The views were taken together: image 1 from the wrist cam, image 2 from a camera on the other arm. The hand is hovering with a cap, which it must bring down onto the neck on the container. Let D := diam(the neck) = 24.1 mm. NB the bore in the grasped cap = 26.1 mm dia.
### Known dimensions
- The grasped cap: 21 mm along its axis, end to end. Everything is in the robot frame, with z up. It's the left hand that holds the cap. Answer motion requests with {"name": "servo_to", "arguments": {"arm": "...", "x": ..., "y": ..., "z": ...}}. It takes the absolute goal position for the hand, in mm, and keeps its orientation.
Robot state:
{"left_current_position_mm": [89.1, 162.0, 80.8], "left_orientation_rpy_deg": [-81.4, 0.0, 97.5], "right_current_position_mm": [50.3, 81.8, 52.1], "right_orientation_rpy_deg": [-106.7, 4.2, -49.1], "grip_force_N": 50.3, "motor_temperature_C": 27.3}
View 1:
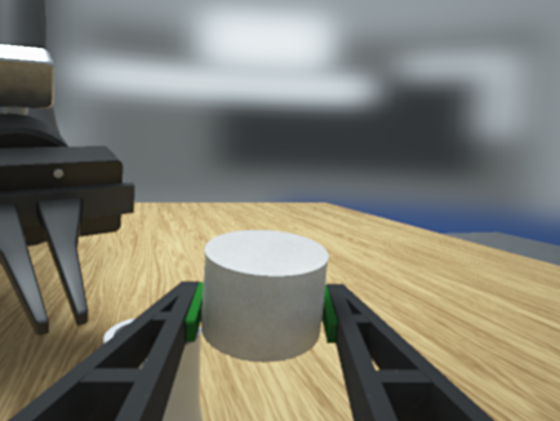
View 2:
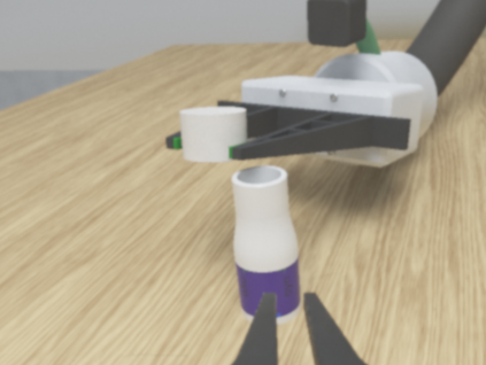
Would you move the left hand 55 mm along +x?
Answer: {"name": "servo_to", "arguments": {"arm": "left", "x": 144.1, "y": 162.0, "z": 80.8}}
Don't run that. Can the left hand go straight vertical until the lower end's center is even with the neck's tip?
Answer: {"name": "servo_to", "arguments": {"arm": "left", "x": 89.1, "y": 162.0, "z": 77.5}}
